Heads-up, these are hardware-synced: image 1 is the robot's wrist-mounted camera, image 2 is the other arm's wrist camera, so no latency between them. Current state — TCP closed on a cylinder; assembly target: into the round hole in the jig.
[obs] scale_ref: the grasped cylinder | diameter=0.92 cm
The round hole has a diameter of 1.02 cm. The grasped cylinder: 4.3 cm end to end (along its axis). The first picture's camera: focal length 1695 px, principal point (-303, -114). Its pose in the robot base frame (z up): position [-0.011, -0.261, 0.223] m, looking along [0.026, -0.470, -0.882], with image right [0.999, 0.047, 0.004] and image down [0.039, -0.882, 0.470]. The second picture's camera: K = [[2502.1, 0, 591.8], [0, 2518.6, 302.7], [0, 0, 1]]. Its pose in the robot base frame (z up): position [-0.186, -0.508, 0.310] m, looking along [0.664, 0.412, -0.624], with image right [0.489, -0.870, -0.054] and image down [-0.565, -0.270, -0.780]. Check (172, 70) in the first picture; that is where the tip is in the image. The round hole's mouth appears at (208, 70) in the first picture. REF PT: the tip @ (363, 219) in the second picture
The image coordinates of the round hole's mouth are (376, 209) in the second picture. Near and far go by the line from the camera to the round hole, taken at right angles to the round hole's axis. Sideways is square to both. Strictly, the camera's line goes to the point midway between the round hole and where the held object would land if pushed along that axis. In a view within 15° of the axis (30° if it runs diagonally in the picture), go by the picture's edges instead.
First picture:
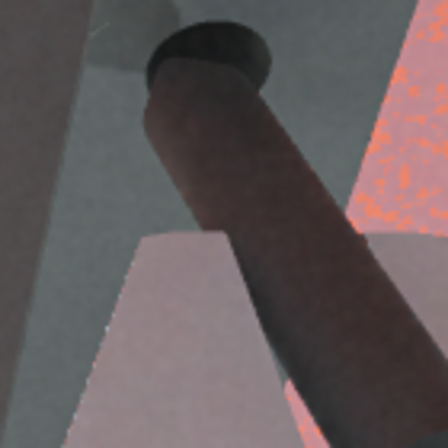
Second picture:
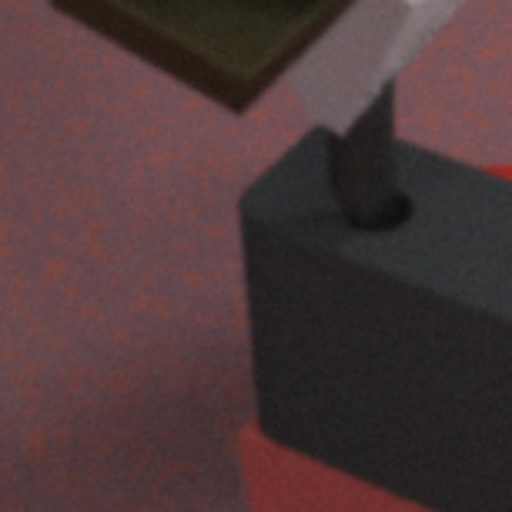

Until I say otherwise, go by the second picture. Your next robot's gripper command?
Tilt the cylinder's back end 8° toward the camera, pivoting on its tip. Move the cylinder 2 mm right and 2 mm away from the camera. Then guide it straight in.
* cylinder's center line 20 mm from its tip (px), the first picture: (278, 232)
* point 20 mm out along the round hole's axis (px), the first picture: (278, 246)
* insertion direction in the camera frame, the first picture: [0.00, -0.54, 0.84]
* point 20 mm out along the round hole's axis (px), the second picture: (370, 90)
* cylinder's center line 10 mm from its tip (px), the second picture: (361, 154)
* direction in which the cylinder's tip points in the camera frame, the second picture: [-0.02, 0.84, 0.54]
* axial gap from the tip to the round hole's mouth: 0 mm
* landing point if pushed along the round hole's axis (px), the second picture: (363, 221)
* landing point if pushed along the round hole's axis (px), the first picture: (171, 67)
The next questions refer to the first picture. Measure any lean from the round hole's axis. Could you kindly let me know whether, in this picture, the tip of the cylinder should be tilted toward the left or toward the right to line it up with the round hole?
The tip should be tilted toward the right.
